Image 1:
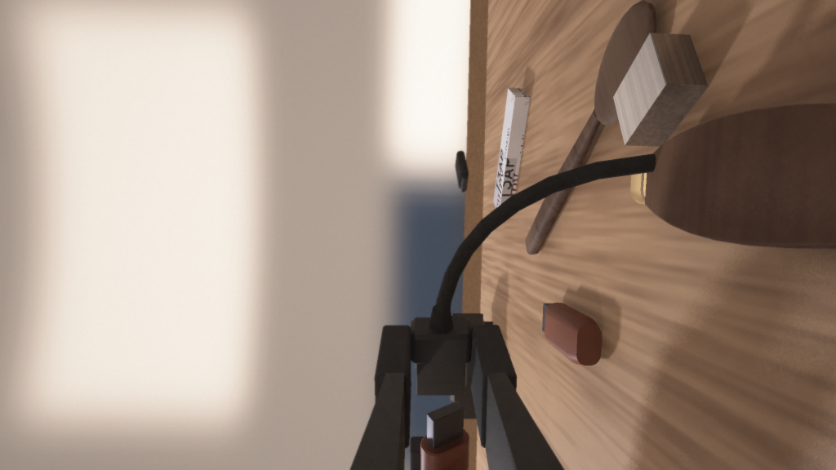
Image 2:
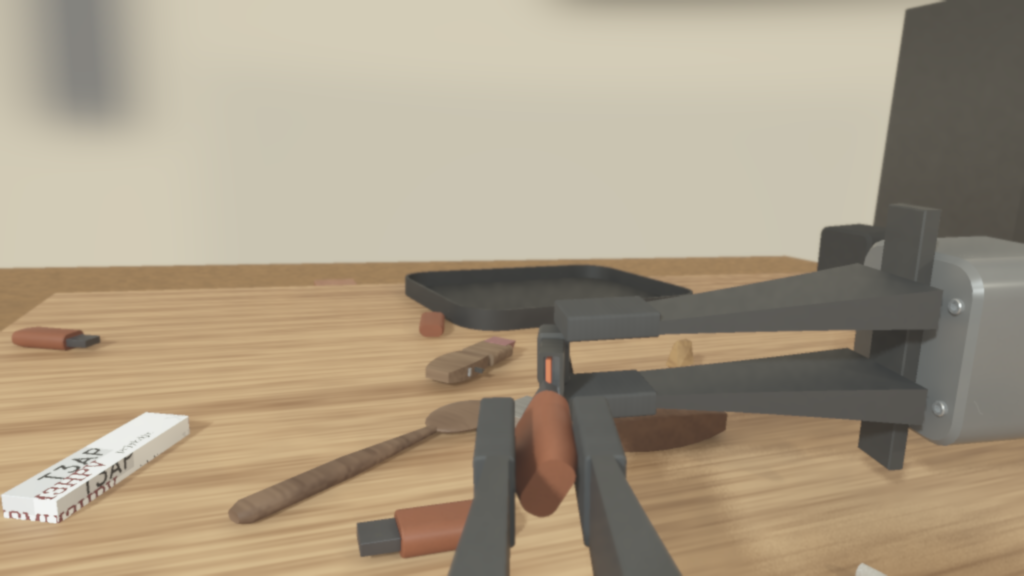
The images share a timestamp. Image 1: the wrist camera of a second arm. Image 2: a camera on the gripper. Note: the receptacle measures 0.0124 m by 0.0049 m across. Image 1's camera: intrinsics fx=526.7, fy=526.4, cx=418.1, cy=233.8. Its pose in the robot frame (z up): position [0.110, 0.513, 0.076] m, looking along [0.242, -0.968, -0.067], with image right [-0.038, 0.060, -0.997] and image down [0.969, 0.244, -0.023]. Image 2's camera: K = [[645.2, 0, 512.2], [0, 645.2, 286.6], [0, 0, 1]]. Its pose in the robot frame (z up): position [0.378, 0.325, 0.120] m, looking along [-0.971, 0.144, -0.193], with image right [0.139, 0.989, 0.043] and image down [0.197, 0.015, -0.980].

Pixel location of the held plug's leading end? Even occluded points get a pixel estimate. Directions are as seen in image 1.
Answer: [445, 410]
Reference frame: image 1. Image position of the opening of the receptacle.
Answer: [440, 386]
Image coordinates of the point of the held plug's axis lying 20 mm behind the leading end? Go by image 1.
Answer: [444, 456]
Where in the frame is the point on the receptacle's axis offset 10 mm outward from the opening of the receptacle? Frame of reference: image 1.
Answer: [439, 409]
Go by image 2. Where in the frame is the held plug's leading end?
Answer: [539, 400]
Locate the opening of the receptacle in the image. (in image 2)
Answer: [551, 376]
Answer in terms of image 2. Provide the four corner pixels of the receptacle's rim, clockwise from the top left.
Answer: [543, 356], [559, 356], [559, 395], [543, 394]
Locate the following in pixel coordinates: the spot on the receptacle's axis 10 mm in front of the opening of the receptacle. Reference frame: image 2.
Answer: [549, 389]
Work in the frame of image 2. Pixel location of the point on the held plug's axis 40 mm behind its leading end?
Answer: [546, 475]
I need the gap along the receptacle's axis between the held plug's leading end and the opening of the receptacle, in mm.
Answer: 13.1 mm
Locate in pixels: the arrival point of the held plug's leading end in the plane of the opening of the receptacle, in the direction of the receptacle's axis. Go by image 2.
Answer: [542, 382]
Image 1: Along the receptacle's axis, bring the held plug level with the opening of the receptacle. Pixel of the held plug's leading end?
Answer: [446, 380]
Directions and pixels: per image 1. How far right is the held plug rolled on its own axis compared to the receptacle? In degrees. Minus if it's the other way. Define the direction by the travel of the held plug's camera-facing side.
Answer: 30
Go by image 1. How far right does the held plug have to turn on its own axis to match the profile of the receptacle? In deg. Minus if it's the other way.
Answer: -30
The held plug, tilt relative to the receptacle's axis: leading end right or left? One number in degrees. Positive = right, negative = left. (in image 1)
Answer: 0
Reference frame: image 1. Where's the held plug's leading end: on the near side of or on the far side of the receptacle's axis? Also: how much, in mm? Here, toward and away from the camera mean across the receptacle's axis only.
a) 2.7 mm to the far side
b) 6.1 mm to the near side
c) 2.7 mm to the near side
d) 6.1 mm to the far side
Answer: a
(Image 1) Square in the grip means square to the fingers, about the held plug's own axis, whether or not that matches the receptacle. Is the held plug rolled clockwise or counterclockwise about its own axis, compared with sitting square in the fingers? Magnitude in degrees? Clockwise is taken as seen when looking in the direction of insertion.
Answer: Clockwise, 30°
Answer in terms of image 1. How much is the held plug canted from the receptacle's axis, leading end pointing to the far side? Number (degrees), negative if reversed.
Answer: 6
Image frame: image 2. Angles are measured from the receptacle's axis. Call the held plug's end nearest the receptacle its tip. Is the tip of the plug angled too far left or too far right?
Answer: Too far left
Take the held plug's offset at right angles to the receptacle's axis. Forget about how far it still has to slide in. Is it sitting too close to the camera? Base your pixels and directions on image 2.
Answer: No
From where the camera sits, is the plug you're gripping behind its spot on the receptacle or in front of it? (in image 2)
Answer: Behind
